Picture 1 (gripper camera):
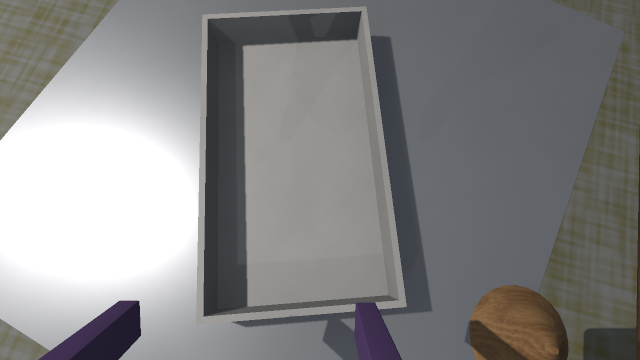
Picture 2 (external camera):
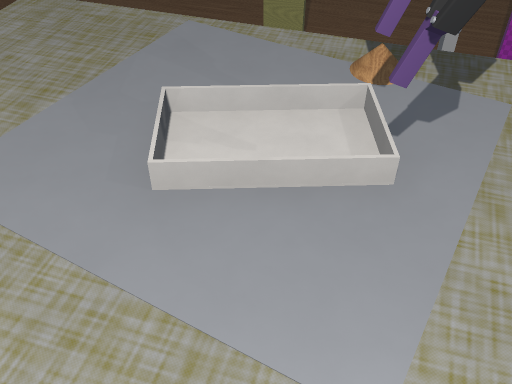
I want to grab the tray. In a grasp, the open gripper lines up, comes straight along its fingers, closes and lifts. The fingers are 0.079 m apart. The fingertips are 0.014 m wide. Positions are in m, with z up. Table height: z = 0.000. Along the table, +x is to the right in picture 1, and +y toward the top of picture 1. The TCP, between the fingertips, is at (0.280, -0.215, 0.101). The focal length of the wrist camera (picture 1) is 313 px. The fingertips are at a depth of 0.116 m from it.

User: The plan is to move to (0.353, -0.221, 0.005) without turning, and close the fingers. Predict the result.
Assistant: A finger hits the tray on the way in.

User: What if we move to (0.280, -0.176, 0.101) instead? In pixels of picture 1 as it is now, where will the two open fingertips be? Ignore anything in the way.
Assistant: (154, 213) and (352, 215)

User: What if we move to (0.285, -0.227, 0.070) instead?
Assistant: (184, 334) and (357, 335)
